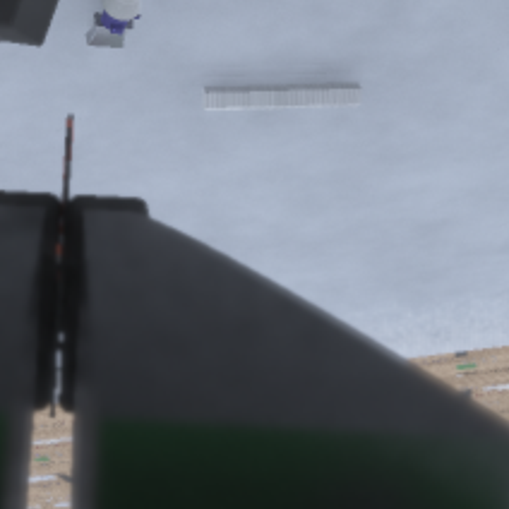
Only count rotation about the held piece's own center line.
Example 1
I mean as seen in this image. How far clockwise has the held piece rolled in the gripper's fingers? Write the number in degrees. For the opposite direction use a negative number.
1
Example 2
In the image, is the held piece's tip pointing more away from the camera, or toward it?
away
